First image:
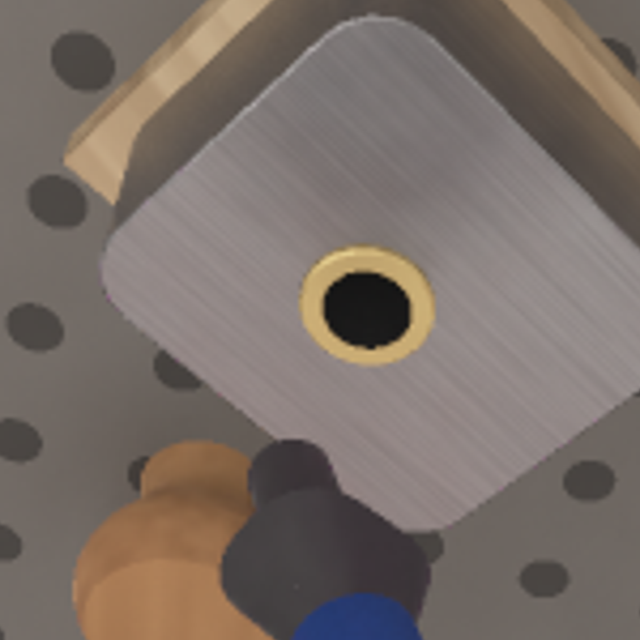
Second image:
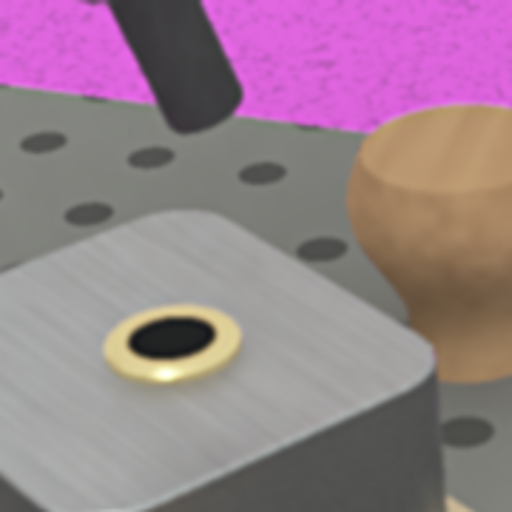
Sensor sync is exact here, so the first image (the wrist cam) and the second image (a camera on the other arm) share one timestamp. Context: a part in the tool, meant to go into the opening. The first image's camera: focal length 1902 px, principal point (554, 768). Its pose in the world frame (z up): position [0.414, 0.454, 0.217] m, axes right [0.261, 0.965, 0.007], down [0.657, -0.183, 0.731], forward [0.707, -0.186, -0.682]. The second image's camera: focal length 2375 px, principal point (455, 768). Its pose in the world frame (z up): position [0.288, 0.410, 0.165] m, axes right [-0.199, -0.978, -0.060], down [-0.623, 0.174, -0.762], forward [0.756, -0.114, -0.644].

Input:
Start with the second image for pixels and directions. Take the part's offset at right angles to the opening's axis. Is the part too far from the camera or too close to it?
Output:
Too far from the camera, by 1.5 mm.
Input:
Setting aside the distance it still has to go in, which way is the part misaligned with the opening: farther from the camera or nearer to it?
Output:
Farther
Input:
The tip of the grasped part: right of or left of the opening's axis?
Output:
right
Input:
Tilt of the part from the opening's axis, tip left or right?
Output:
right
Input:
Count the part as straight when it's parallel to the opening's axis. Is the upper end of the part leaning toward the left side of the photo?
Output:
Yes
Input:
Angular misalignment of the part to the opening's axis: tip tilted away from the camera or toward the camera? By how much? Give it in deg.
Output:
0 degrees
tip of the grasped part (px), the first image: (288, 473)
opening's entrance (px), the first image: (367, 310)
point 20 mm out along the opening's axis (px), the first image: (355, 417)
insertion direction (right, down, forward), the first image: [-0.01, -0.73, 0.68]
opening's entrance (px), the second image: (171, 338)
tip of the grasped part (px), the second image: (207, 110)
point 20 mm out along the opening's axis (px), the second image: (146, 173)
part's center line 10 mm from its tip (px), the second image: (166, 28)
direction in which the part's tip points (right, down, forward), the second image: [0.36, 0.68, 0.64]
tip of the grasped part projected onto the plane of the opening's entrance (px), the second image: (236, 322)
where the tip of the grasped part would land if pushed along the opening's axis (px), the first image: (308, 334)
